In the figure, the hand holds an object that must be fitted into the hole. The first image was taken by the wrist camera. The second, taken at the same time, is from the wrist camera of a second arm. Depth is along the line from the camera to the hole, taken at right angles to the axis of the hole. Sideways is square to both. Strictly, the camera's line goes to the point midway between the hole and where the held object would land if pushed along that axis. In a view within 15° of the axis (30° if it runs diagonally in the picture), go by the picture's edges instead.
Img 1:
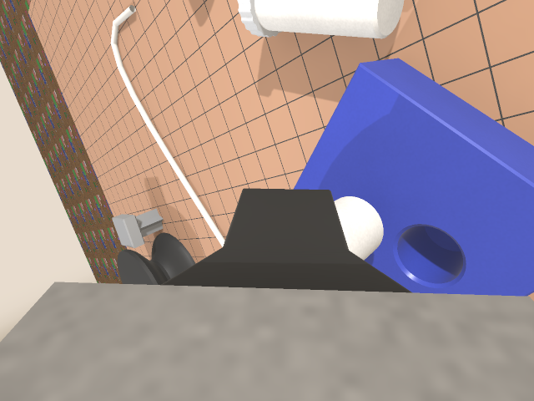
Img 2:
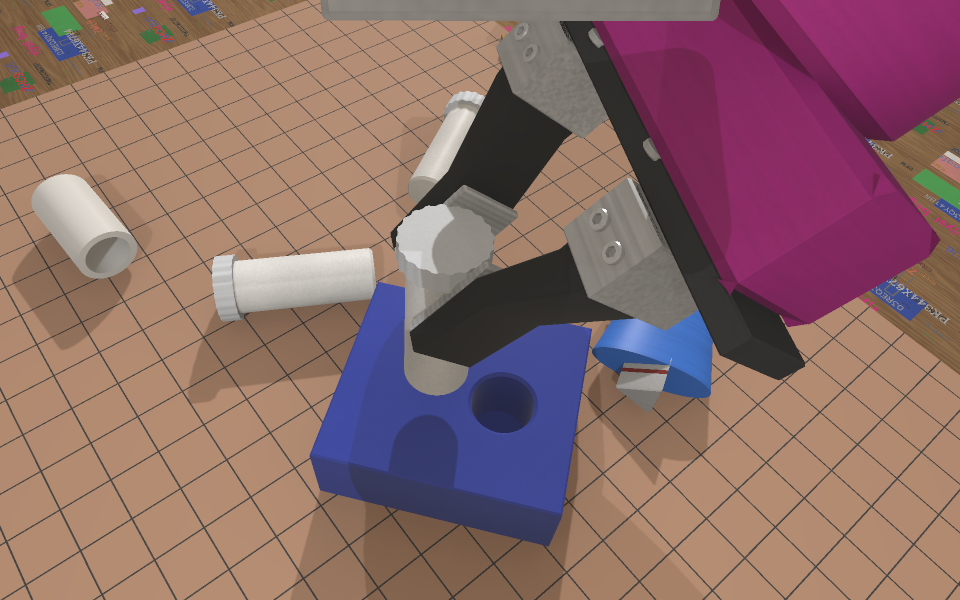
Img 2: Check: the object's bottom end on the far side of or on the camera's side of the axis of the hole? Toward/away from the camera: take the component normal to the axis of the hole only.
Far side

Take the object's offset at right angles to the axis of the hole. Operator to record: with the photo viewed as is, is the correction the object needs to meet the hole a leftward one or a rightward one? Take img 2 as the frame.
Rightward

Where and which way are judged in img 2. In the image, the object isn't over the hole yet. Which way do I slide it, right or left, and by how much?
Right, 20.9 mm

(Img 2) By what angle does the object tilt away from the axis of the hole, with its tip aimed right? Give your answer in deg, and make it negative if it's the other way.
-1
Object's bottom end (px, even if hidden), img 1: (355, 224)
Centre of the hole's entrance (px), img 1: (426, 256)
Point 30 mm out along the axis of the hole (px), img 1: (381, 310)
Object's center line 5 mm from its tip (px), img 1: (347, 230)
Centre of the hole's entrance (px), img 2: (503, 402)
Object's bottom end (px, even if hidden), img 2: (436, 370)
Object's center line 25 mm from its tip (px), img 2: (440, 316)
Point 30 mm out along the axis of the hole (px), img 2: (512, 349)
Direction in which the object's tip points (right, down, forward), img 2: [-0.09, 0.64, 0.76]
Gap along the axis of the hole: 11.3 mm
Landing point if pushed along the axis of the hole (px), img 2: (435, 389)
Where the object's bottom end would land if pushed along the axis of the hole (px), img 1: (372, 211)

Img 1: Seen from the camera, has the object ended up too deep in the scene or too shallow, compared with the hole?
Too deep
